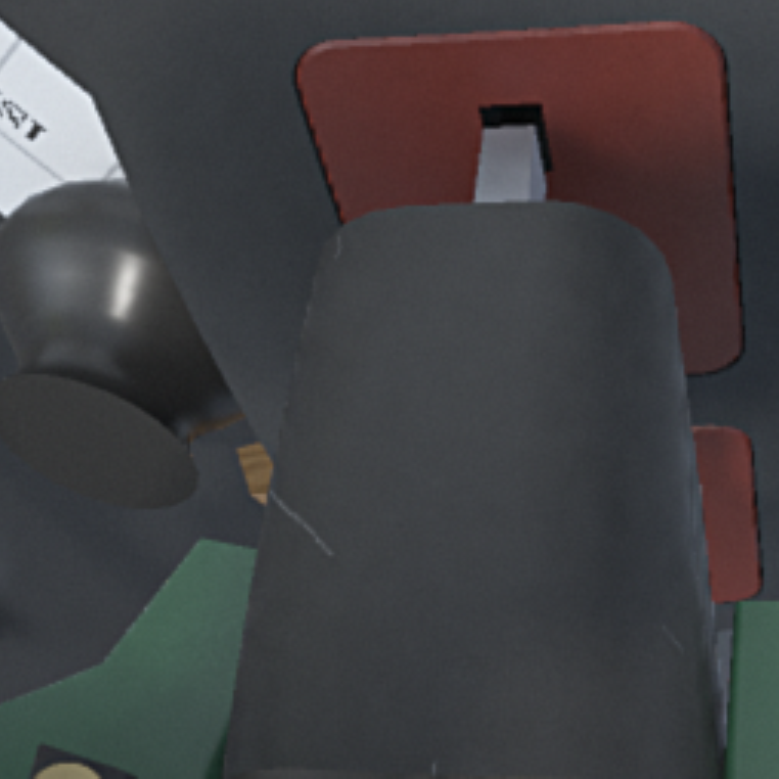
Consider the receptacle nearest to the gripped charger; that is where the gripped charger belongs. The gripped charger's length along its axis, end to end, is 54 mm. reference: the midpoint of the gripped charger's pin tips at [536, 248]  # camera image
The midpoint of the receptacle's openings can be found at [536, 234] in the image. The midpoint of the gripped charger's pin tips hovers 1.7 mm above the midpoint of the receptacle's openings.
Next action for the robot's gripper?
It's lined up and straight, so push it straight in.

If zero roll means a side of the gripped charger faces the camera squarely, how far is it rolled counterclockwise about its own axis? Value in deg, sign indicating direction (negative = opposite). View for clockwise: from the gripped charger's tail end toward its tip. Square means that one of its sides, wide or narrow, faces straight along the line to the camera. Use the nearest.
11
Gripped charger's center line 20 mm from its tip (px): [527, 439]
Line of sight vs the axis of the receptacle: 46°
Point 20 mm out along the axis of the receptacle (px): [525, 420]
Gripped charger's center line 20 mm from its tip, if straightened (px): [525, 439]
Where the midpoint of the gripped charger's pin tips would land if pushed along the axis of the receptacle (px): [537, 234]
